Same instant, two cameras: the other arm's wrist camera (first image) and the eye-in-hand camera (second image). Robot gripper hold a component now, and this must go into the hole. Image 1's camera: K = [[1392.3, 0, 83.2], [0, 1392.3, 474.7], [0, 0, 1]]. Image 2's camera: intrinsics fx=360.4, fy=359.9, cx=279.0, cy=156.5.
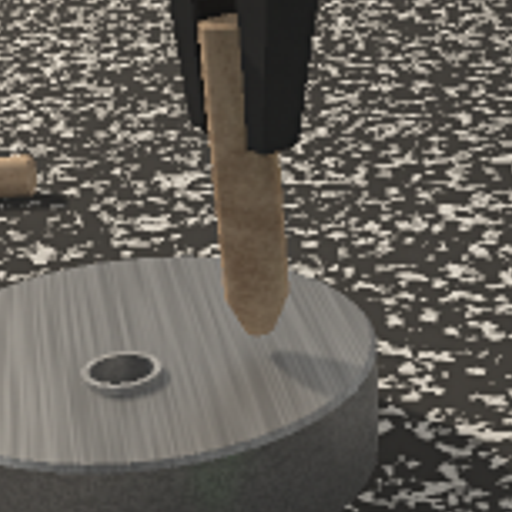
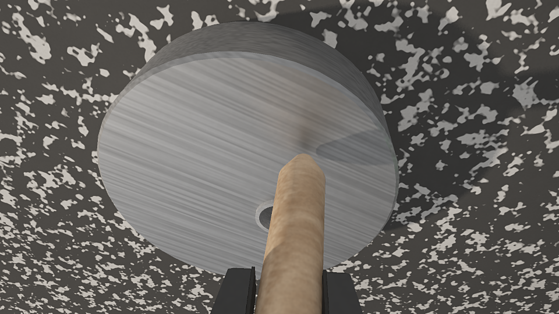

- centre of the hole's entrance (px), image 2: (278, 219)
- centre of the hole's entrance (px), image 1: (121, 369)
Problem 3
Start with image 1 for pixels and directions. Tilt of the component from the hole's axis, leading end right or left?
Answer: right
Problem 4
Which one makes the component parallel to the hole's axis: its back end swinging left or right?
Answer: right
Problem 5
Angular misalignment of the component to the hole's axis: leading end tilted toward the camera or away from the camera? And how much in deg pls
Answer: toward, 2°
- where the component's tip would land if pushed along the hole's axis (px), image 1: (260, 340)
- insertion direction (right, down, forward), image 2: [0.08, -0.62, 0.78]
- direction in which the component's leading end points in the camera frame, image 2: [0.12, -0.62, 0.77]
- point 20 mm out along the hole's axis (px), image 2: (272, 271)
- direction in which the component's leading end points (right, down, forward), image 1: [0.14, 0.87, 0.47]
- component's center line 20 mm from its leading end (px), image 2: (298, 214)
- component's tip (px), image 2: (303, 161)
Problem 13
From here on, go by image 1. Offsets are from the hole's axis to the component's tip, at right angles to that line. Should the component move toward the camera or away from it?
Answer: toward
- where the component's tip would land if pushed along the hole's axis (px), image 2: (303, 156)
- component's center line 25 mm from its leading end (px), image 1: (249, 206)
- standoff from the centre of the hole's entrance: 2.2 mm
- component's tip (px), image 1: (259, 329)
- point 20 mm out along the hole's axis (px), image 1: (110, 272)
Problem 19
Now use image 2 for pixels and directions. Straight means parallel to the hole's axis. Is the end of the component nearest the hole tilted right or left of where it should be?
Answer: right
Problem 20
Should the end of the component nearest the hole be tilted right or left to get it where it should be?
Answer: left
